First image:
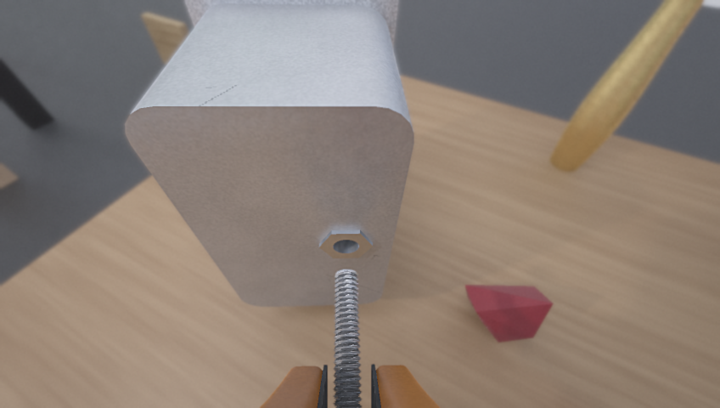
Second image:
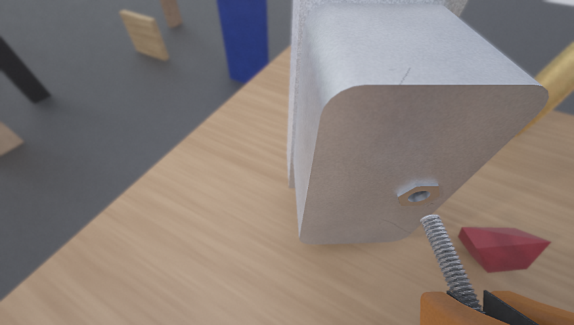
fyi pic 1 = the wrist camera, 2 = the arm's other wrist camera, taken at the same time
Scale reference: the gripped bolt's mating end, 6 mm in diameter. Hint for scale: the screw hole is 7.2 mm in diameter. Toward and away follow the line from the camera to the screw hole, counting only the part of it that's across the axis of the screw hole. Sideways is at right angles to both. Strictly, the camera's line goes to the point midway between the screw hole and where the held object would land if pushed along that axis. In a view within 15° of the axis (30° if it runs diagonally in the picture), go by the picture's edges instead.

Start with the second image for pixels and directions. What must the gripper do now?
It's lined up and straight, so slide it straight in.
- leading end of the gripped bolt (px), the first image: (346, 274)
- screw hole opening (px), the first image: (346, 246)
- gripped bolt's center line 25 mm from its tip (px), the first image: (347, 388)
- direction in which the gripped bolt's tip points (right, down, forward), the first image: [-0.03, -0.78, 0.63]
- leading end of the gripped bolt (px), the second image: (429, 218)
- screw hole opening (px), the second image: (418, 196)
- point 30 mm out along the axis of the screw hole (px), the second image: (462, 294)
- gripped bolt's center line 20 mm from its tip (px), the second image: (460, 287)
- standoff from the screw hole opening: 8.4 mm
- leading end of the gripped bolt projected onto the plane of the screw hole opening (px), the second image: (419, 195)
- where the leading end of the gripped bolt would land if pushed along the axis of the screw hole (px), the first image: (346, 245)
